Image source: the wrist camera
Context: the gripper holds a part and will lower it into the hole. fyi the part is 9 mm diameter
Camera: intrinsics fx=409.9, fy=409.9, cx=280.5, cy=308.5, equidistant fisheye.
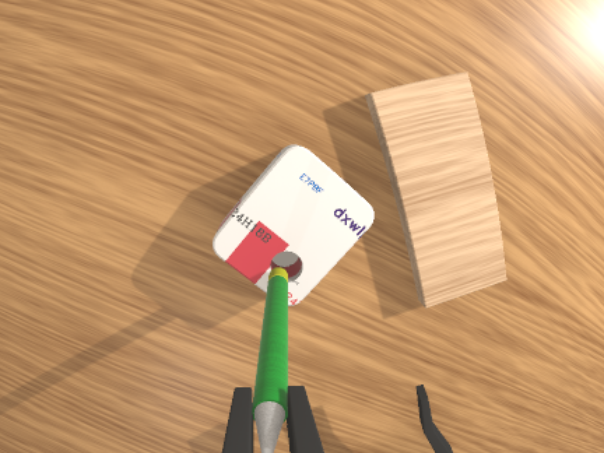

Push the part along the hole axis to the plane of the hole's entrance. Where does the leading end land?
(278, 273)

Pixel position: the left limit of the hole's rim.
(270, 268)

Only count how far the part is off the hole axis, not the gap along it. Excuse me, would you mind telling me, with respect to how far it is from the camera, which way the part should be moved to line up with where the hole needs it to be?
Nearer the camera

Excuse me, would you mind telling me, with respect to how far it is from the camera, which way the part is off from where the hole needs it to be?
Too far from the camera

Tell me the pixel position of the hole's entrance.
(286, 267)

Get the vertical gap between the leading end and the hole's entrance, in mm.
2.8

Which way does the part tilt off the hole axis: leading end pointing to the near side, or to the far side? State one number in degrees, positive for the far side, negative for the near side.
+1

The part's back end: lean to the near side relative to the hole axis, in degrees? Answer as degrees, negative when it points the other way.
+1

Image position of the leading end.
(278, 275)

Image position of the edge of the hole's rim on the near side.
(284, 251)

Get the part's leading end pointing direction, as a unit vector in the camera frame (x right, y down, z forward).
[0.02, -0.41, 0.91]

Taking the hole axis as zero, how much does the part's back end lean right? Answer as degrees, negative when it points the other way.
-3

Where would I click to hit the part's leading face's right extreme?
(285, 275)

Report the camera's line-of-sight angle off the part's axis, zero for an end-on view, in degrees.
20

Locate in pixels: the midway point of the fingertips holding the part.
(269, 406)
